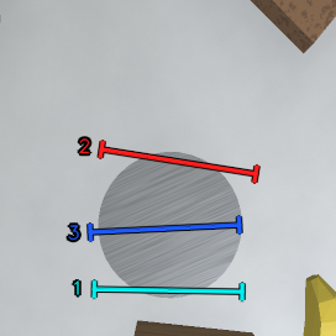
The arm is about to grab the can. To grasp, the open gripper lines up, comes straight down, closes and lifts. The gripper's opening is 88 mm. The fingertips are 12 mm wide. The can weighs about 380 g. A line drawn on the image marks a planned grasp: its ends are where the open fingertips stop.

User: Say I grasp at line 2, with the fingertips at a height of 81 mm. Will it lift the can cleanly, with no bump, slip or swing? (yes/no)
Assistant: no
